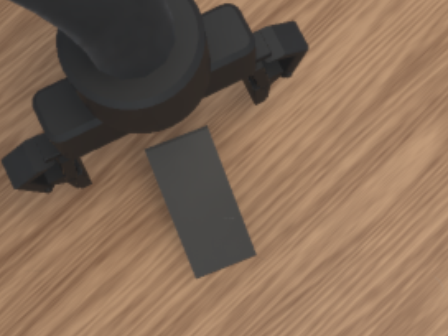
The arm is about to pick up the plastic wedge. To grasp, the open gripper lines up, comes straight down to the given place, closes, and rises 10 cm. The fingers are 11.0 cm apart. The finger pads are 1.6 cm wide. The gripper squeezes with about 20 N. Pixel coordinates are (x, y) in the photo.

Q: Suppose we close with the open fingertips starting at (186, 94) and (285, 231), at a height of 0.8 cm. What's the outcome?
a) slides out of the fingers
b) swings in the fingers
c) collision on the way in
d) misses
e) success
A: a
